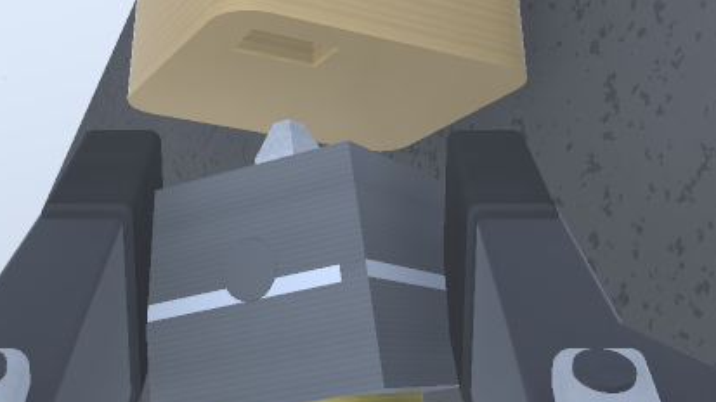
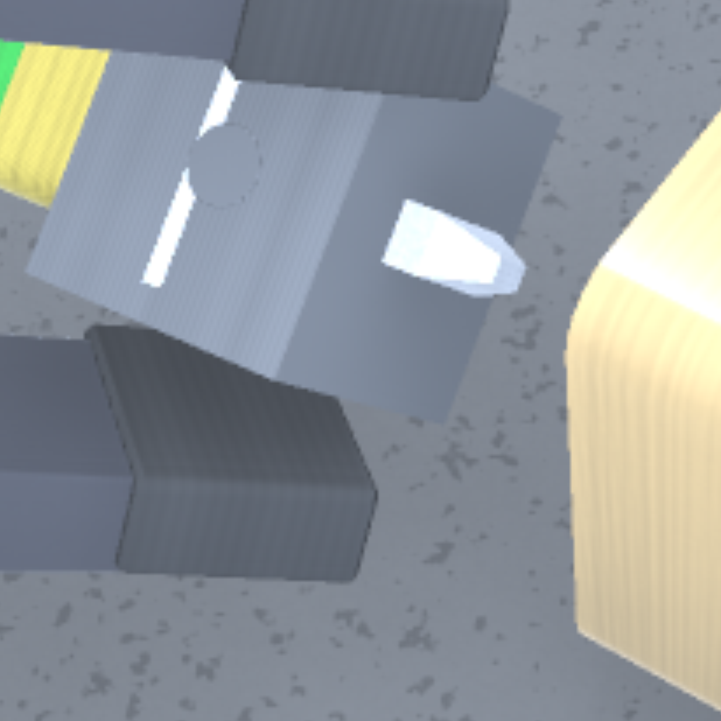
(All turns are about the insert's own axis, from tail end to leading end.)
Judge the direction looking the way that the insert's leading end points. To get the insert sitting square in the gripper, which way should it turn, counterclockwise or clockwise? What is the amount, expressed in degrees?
26° clockwise
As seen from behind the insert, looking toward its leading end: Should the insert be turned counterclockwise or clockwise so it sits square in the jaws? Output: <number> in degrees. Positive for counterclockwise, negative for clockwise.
-26
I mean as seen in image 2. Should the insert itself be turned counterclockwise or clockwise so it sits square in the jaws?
counterclockwise
